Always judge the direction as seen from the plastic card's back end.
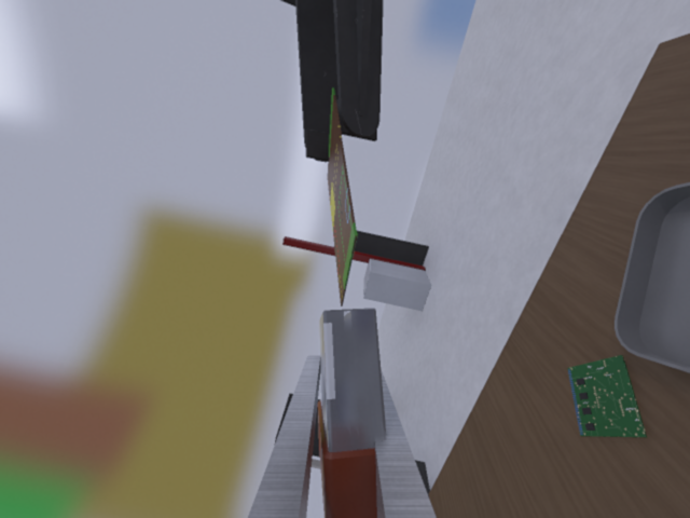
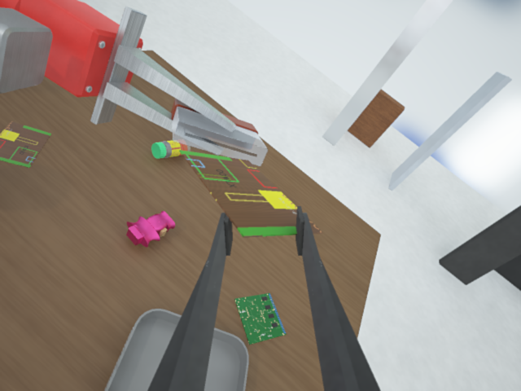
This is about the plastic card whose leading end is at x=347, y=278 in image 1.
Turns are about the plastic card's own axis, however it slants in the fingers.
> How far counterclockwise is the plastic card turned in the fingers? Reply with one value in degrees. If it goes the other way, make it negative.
-26
